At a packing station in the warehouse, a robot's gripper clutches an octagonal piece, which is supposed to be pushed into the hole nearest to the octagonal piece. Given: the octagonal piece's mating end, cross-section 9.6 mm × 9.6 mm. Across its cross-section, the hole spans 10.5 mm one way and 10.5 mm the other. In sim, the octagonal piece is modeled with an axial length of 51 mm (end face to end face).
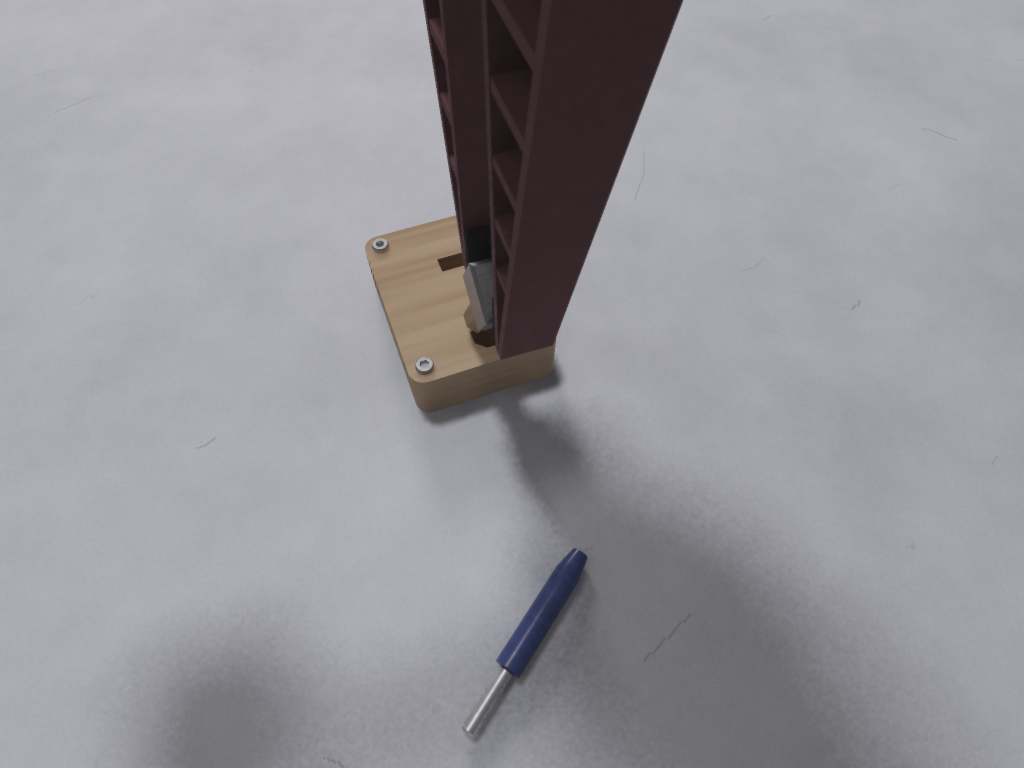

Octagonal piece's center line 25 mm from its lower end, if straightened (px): (476, 262)
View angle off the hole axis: 36 degrees

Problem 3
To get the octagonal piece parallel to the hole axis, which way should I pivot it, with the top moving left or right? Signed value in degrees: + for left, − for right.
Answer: +8

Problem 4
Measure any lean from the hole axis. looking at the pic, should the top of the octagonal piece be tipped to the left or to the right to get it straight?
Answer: left
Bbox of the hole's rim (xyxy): [470, 318, 504, 346]
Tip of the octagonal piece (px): (479, 317)

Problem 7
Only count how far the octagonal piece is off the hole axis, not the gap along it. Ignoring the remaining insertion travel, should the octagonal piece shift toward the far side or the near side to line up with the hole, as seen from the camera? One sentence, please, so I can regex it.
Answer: It should shift toward the near side.
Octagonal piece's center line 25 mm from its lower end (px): (491, 304)
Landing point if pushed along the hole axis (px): (480, 330)
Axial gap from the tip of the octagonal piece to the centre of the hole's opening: 7 mm
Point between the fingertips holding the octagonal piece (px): (506, 303)

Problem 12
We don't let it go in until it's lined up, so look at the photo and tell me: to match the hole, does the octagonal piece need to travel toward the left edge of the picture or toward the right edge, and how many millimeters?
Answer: Toward the right edge, 2 mm

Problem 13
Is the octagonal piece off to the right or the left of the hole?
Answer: It's off to the left.

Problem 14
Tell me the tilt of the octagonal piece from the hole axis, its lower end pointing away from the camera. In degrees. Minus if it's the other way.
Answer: +29
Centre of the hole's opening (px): (487, 332)
